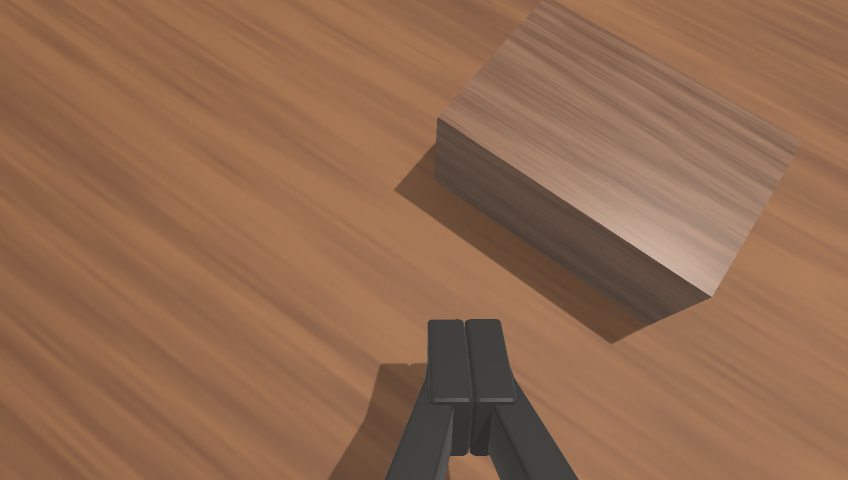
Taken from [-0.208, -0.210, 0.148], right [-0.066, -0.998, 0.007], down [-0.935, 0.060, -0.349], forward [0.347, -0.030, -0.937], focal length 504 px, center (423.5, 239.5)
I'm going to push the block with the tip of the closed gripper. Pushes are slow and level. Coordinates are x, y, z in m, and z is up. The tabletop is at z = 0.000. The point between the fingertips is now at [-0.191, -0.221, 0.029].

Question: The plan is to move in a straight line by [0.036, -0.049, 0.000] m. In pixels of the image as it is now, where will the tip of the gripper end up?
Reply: [636, 193]

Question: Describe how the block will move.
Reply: It slides, and turns counterclockwise by about 25° (seen from above).

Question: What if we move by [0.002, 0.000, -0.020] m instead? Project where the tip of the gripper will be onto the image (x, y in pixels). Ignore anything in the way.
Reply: [456, 349]

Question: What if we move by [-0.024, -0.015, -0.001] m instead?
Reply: [541, 453]

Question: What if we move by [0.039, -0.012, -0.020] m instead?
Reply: [486, 220]

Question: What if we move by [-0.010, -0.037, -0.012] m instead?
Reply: [607, 382]

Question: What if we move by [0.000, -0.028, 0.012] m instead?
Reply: [598, 328]
